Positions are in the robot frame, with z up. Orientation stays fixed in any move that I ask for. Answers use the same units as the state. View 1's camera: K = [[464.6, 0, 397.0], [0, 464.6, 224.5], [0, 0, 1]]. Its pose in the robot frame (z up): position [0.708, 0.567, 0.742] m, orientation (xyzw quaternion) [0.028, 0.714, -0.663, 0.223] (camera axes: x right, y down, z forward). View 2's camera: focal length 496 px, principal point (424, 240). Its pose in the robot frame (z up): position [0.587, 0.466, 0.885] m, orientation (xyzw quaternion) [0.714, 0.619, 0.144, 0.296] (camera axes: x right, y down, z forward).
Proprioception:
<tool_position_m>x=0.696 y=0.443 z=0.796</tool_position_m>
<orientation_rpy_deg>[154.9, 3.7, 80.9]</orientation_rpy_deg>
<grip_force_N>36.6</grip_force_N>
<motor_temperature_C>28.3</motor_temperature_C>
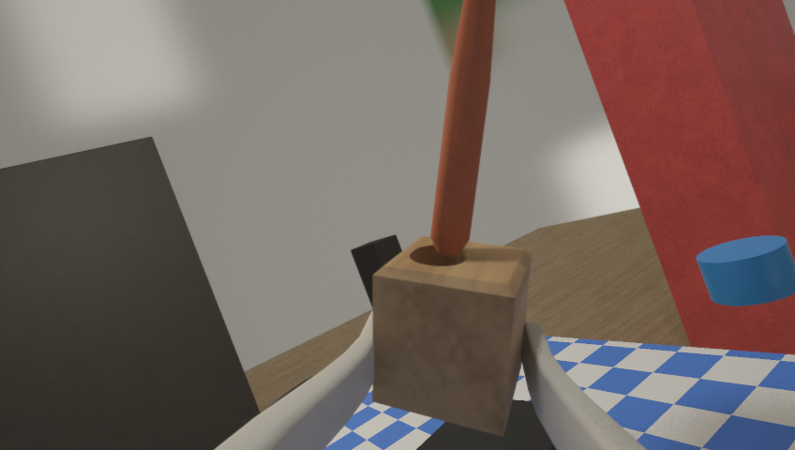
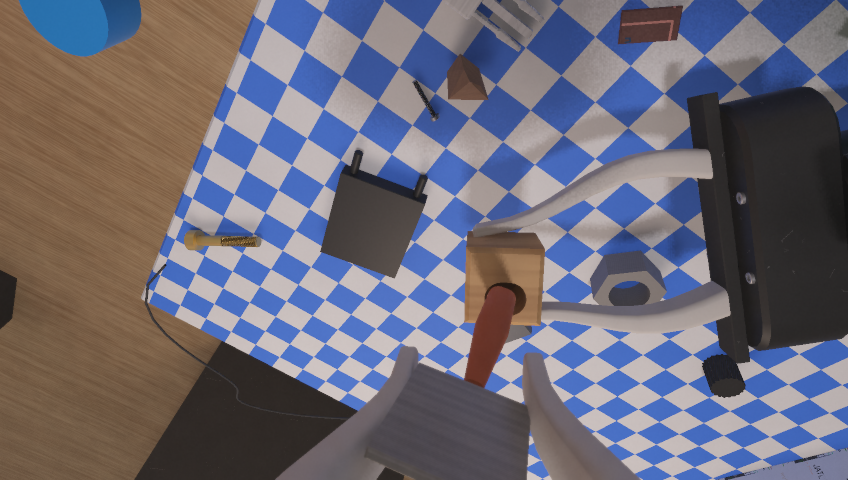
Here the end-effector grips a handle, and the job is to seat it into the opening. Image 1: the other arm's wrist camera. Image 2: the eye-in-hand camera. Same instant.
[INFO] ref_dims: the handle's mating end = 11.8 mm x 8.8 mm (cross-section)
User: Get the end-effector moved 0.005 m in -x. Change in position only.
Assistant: x=-0.005 y=0.000 z=0.000

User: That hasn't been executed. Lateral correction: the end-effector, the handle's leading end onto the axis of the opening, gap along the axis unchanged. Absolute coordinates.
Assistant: x=0.698 y=0.444 z=0.797
